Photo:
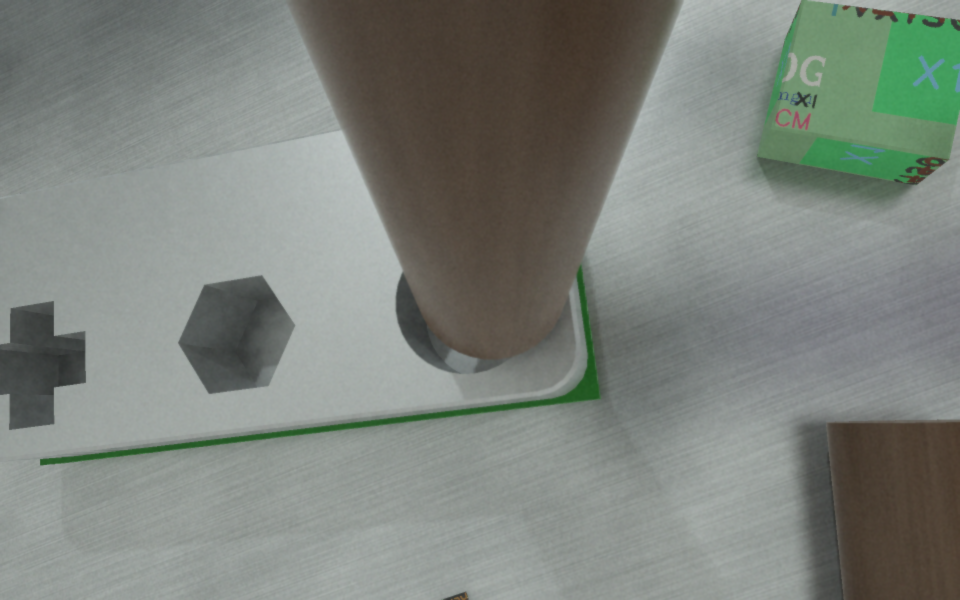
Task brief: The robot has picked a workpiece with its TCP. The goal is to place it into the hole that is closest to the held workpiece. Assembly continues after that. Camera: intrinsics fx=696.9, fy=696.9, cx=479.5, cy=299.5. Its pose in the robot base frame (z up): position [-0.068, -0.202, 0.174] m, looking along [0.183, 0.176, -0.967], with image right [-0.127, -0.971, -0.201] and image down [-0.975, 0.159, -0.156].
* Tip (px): (491, 285)
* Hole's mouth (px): (466, 299)
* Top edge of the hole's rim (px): (466, 227)
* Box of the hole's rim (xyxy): [395, 227, 539, 373]
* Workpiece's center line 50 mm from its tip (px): (489, 181)
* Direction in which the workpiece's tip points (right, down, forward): [0.02, 0.25, 0.97]
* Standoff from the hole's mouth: 3.2 mm
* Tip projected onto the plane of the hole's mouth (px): (494, 288)
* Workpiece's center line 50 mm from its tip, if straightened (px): (420, 219)
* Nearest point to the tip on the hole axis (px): (462, 297)
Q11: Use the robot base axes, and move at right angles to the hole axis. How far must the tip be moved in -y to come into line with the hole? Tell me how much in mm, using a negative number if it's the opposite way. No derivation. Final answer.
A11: -6.1
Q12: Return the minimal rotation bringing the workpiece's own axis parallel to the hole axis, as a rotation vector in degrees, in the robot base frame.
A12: [-11, -4, 0]
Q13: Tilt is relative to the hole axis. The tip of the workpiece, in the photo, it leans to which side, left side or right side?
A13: left
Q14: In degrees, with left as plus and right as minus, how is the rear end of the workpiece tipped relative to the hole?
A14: -10°
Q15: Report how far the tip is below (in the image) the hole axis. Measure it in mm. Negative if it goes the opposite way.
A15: -2.1
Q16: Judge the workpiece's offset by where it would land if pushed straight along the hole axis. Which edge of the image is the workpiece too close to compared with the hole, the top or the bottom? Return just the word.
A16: top
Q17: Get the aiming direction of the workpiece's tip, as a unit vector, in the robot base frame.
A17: [-0.07, 0.19, -0.98]
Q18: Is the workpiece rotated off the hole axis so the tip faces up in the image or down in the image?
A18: Down
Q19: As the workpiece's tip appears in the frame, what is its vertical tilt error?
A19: Tip tilted down
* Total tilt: 12°
